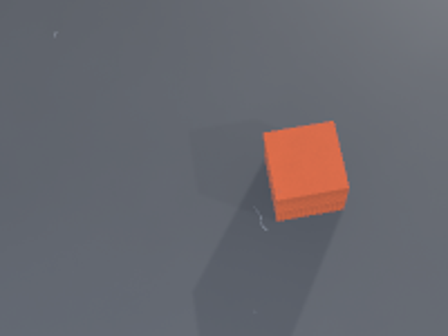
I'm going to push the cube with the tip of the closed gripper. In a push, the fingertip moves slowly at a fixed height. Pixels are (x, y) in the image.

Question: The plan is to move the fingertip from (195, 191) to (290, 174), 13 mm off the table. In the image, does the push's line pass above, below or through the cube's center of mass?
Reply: Through it

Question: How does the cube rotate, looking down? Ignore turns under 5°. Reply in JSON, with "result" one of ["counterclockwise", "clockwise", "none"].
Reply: {"result": "none"}
